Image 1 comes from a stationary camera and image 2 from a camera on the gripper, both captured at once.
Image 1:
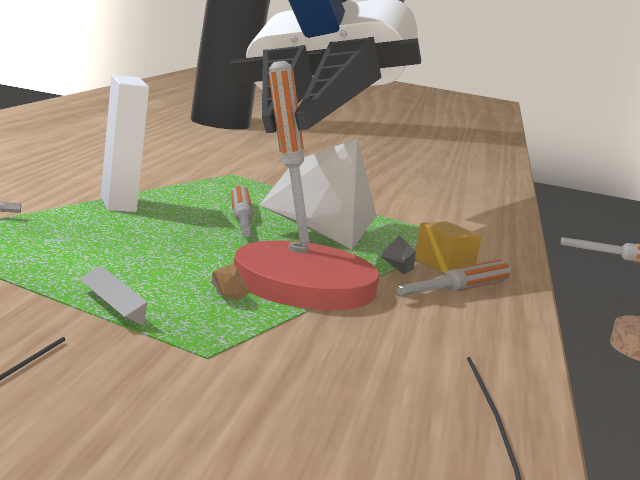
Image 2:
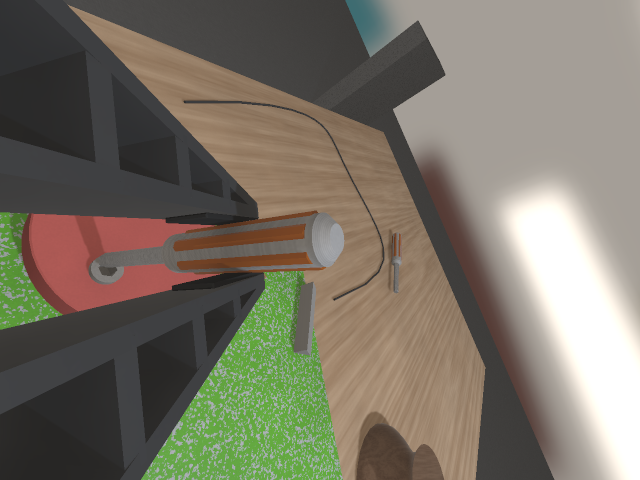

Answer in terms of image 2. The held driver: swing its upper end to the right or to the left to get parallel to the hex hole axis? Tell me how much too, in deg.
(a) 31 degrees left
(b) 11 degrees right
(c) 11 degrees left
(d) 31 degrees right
c

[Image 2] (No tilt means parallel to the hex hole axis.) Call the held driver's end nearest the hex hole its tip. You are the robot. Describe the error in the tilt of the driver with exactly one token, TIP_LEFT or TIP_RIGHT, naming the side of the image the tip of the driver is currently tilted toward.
TIP_LEFT

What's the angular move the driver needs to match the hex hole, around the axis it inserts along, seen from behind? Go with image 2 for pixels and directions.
11 degrees counterclockwise

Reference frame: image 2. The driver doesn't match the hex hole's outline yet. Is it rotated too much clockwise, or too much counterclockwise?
It's rotated too much clockwise.

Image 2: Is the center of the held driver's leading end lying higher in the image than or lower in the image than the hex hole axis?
Higher

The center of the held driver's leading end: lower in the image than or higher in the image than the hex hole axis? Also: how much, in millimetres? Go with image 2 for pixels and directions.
2.3 mm higher

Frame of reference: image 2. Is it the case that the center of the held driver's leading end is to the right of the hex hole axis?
No

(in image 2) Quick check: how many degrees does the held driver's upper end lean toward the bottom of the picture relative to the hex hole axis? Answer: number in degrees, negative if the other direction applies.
12
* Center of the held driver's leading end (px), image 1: [304, 242]
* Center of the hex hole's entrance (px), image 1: [298, 245]
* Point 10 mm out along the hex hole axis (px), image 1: [301, 229]
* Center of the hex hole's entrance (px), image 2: [108, 268]
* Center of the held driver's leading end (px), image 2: [105, 260]
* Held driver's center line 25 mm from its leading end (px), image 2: [138, 257]
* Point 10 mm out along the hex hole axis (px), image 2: [117, 261]
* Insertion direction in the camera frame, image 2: [-0.77, 0.35, 0.54]
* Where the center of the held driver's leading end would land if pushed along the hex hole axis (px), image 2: [103, 261]
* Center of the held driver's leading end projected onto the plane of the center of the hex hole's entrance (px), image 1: [304, 246]
